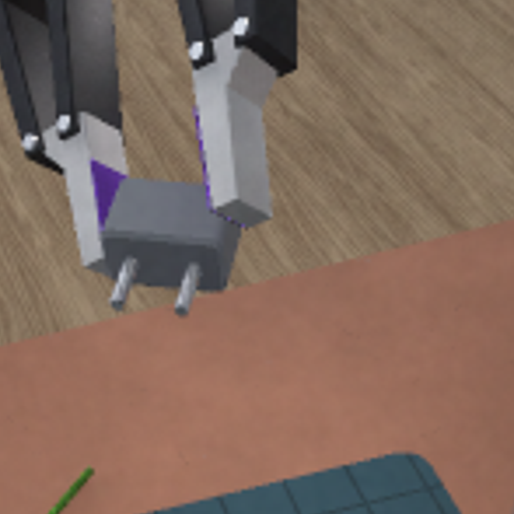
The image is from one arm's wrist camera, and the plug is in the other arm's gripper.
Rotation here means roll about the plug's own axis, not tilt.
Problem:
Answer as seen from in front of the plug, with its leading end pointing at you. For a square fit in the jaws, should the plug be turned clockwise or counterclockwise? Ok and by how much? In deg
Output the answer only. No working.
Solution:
Counterclockwise, 30 degrees
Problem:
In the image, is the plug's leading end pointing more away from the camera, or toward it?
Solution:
Toward
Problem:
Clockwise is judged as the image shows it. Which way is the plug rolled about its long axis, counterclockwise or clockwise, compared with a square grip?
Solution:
Clockwise
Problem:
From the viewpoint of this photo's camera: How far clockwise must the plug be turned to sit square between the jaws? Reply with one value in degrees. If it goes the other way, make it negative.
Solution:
-30
